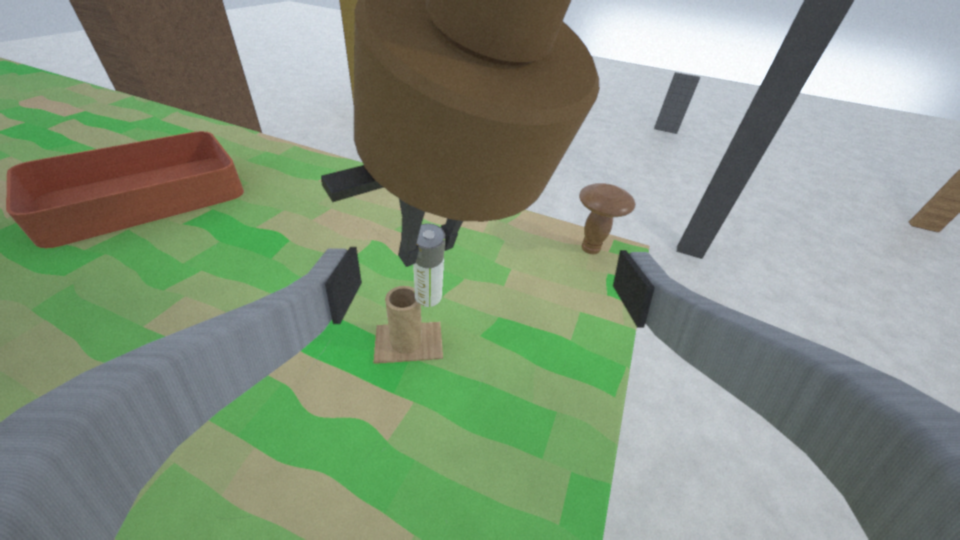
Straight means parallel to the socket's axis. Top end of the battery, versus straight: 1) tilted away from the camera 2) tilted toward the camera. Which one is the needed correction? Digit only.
1
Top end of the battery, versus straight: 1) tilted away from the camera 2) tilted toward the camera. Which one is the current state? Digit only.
2
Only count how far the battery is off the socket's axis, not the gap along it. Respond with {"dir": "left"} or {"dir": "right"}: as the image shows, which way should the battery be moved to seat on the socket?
{"dir": "left"}
